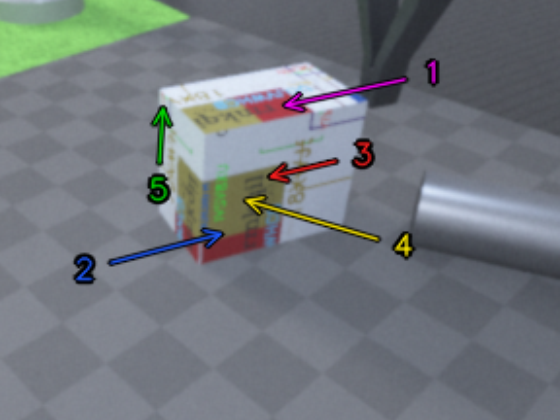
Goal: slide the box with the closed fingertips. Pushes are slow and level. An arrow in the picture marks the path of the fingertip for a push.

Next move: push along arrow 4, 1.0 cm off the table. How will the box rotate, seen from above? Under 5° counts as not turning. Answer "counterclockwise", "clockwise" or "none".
counterclockwise
